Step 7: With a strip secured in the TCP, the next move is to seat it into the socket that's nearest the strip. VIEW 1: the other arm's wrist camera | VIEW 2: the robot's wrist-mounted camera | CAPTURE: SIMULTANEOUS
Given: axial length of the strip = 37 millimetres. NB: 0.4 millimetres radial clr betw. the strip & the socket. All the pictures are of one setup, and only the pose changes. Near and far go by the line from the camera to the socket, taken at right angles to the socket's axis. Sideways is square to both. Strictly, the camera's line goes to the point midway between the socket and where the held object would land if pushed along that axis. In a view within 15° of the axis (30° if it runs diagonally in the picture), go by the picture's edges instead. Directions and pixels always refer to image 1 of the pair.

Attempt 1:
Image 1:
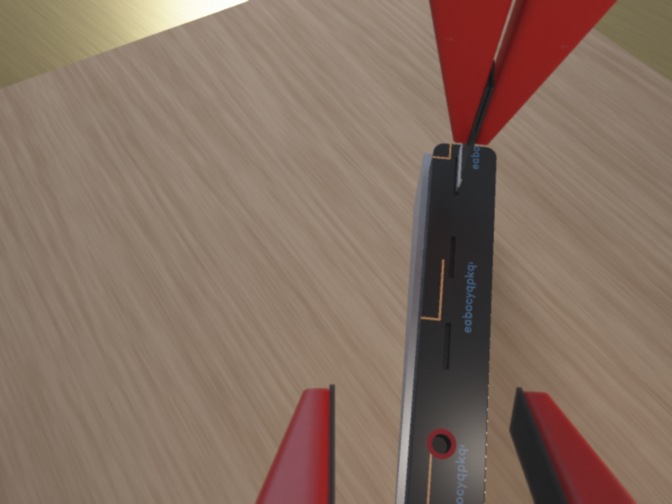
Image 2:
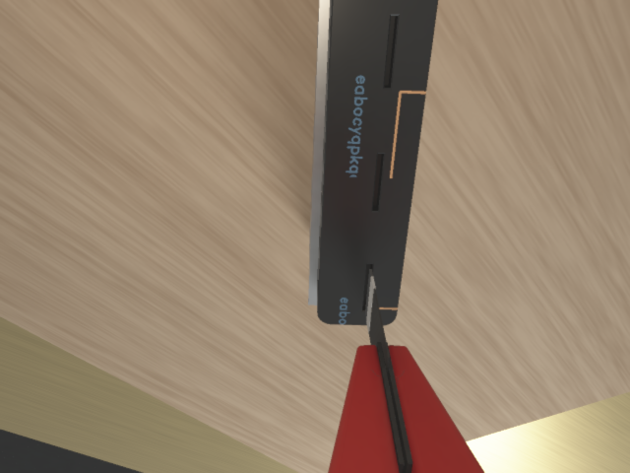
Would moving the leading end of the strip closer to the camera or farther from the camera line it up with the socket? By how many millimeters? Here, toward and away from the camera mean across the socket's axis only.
Closer, 0.2 mm
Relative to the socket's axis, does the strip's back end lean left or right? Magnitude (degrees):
0°
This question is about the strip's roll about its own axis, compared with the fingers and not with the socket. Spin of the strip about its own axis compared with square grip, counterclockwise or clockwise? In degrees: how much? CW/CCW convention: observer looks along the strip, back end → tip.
Clockwise, 1°
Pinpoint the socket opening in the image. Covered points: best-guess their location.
[457, 175]
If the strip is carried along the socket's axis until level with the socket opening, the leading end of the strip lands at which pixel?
[457, 175]

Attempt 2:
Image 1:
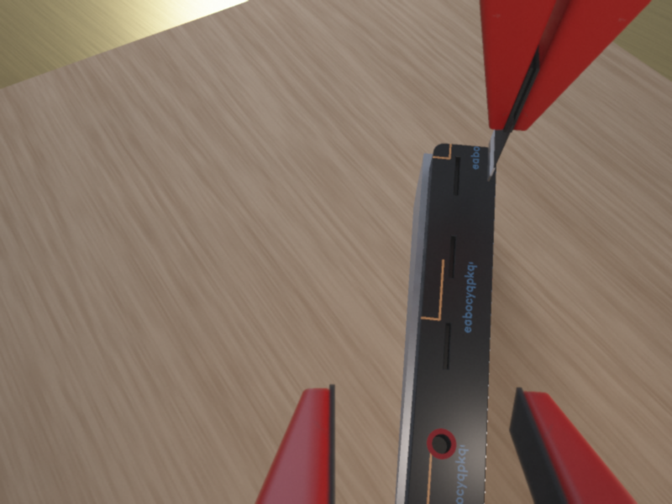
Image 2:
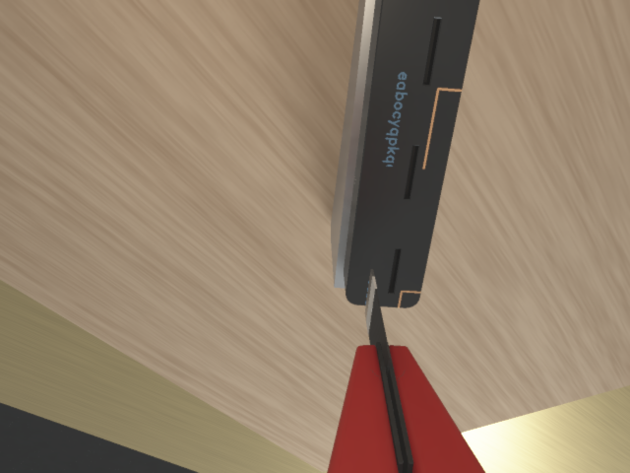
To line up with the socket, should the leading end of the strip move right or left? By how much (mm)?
Left, 8.8 mm
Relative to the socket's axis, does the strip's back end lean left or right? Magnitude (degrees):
0°
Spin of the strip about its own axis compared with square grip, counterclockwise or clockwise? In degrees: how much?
Clockwise, 3°
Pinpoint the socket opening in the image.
[457, 175]
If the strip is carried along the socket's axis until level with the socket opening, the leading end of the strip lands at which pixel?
[482, 177]

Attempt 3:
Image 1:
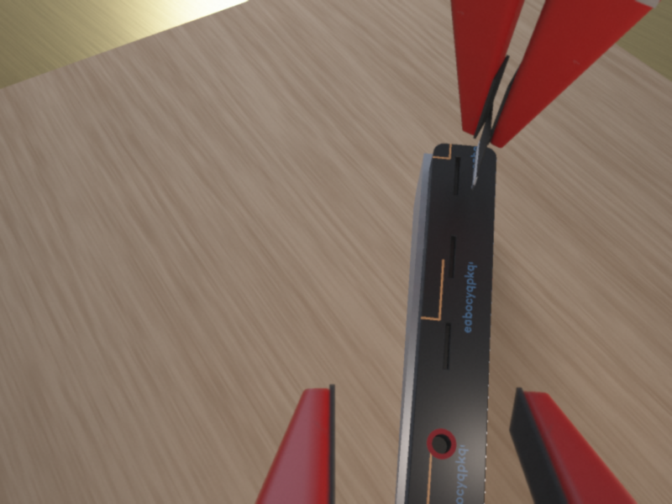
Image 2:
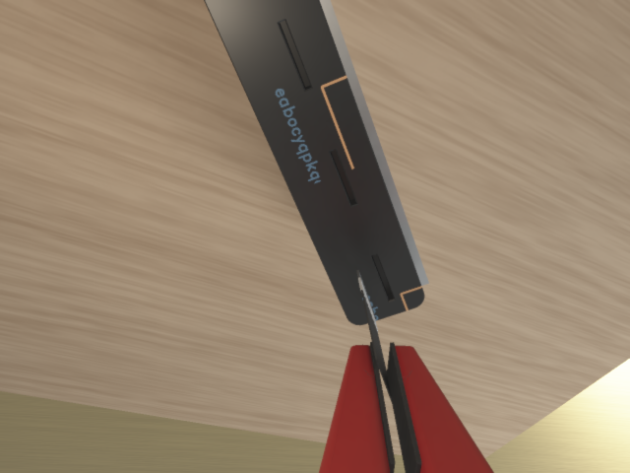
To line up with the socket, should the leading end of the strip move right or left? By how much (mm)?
Left, 5.3 mm
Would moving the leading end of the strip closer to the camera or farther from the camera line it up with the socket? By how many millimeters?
Closer, 3.3 mm
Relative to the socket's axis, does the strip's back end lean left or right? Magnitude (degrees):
Left, 2°
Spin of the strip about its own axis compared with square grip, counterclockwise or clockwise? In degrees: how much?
Counterclockwise, 20°
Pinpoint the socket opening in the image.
[457, 175]
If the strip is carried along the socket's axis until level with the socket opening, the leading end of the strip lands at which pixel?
[474, 172]

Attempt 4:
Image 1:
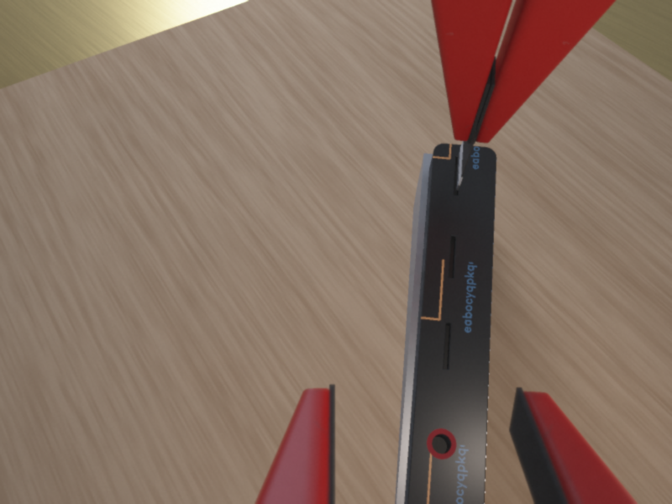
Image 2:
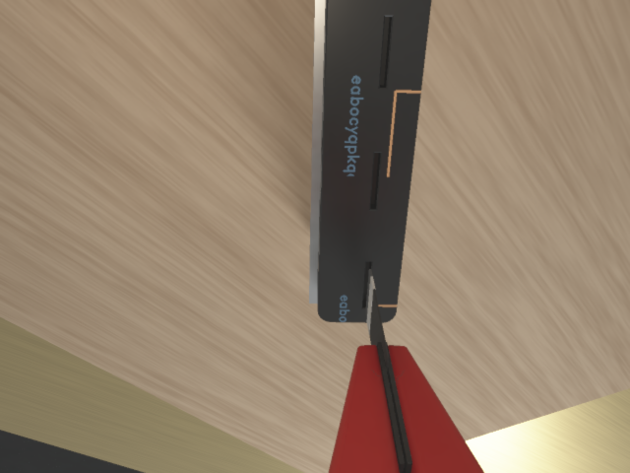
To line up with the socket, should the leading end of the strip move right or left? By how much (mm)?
0.0 mm
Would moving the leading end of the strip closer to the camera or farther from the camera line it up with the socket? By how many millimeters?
0.0 mm
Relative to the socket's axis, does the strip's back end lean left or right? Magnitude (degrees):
0°
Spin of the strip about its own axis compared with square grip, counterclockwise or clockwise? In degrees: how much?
0°
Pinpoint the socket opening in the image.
[457, 175]
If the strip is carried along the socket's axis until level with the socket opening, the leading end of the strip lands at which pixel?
[457, 175]
